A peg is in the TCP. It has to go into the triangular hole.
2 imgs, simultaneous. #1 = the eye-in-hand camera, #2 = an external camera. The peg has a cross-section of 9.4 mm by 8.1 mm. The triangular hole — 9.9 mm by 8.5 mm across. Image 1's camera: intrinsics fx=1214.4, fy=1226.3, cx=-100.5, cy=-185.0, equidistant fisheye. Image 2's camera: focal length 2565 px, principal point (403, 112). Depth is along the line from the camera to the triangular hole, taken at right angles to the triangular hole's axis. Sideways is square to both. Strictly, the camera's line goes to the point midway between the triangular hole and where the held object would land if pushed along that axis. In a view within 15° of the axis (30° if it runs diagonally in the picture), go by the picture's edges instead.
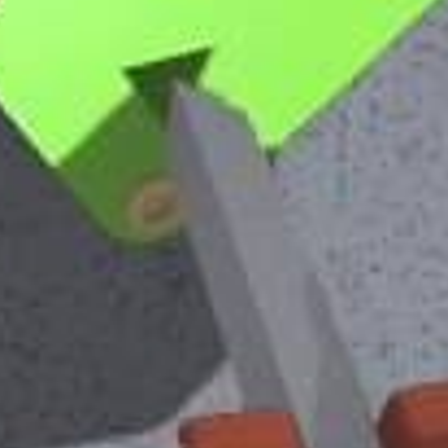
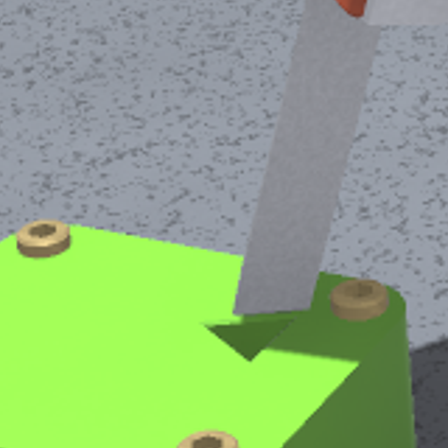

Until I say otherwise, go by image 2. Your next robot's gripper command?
Tilt the peg's tail end 17 degrees to the left and 4 degrees further from the camera, pivoting on its tip. Roll it 36 degrees anticlockwise, as seen from its tail end. Shift the peg 1 mm to the left and 2 mm nearer to the camera. Then guide it straight in.
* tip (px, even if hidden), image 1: (193, 112)
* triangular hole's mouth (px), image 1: (171, 86)
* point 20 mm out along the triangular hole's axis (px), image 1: (262, 168)
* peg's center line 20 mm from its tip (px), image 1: (245, 250)
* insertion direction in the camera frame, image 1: [-0.20, -0.16, 0.97]
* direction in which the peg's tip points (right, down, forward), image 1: [-0.03, -0.40, 0.92]
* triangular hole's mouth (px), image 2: (249, 332)
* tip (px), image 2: (259, 302)
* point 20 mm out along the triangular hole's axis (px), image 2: (232, 166)
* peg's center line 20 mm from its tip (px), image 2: (298, 143)
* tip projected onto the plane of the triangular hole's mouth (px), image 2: (261, 320)
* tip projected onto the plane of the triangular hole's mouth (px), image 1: (184, 103)
